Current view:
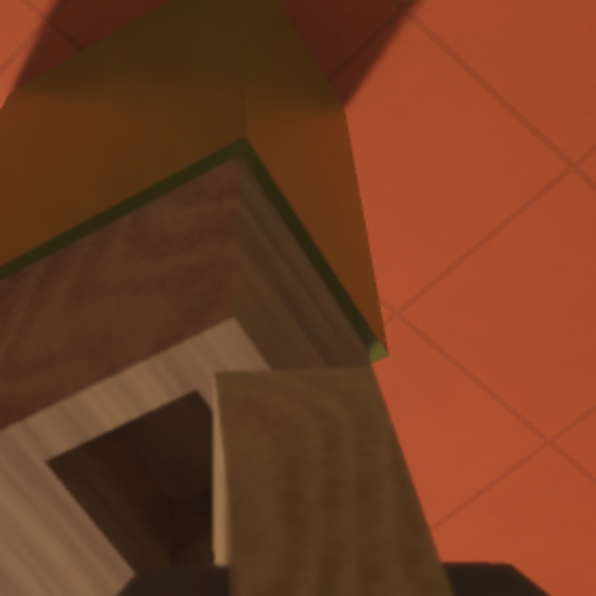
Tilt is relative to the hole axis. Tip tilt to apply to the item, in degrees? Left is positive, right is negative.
-5.7°
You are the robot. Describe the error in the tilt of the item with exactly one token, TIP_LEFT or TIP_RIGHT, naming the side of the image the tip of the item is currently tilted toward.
TIP_LEFT
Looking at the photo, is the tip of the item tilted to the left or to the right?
To the left.
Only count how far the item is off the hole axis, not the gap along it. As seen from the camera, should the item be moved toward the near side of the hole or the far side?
far
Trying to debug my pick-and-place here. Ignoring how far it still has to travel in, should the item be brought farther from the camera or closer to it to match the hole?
Farther
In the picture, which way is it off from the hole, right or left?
right
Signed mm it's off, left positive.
-10.8 mm
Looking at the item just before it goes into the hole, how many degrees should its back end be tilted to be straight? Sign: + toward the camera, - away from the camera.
-3.4°
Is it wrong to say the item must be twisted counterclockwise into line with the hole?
No
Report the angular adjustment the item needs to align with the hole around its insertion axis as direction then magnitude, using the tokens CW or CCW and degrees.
CCW 31.4
